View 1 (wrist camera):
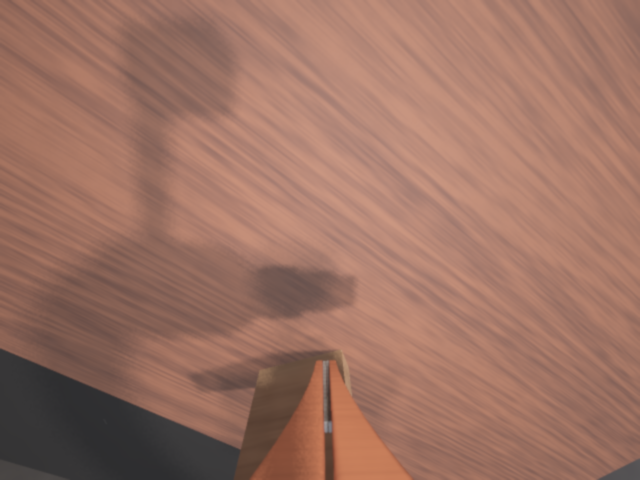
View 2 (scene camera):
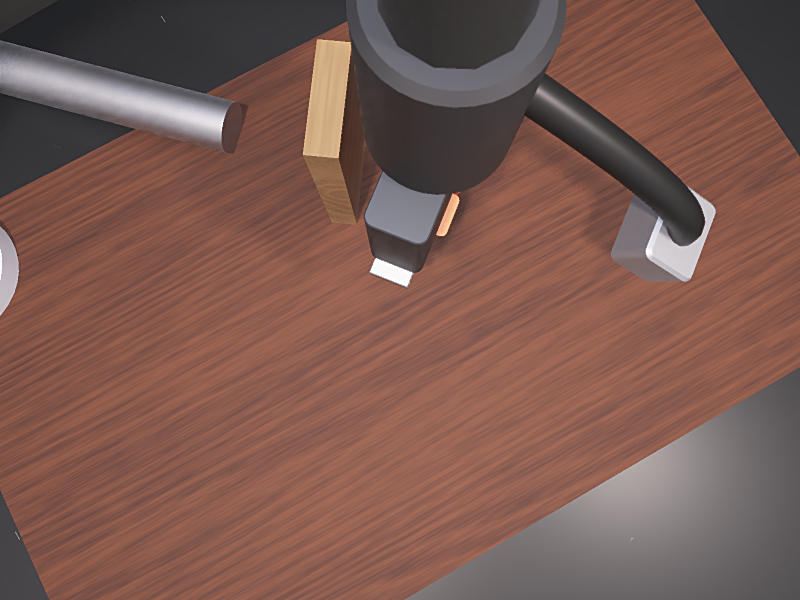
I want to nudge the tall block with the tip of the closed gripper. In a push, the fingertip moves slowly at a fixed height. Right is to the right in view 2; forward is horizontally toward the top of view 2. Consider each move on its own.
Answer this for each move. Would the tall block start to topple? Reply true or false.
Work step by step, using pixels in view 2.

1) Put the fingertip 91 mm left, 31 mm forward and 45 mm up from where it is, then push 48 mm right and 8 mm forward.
Center of mass: (340, 147)
Path: (257, 132) to (346, 118)
The push is 97 mm up, and the edge of the base is 10 mm past the center of mass.
Tipping takes table friction over about 0.1, and most tables have more.
Answer: true

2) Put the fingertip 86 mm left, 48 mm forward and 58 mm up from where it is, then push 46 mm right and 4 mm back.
Center of mass: (340, 147)
Path: (263, 90) to (352, 98)
The push is 110 mm up, and the edge of the base is 9 mm past the center of mass.
Tipping takes table friction over about 0.1, and most tables have more.
Answer: true
